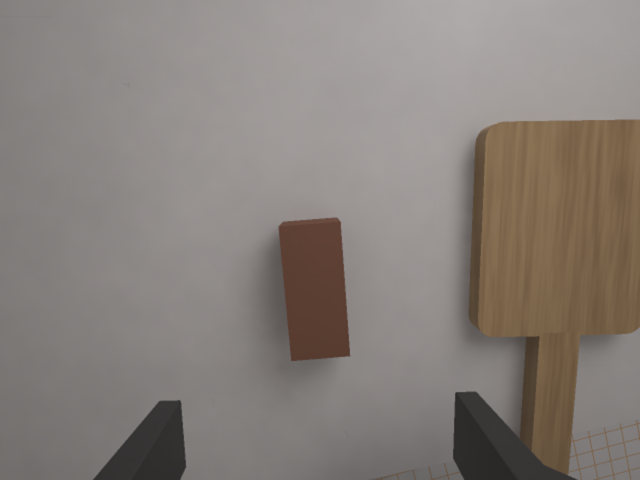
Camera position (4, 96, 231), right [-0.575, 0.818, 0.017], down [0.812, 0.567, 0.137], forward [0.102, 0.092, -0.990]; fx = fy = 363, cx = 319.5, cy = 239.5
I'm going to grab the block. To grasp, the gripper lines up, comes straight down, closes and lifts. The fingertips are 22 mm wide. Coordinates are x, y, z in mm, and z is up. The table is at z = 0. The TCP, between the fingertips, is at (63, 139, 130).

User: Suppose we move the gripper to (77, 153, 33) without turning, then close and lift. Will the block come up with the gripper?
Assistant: No.
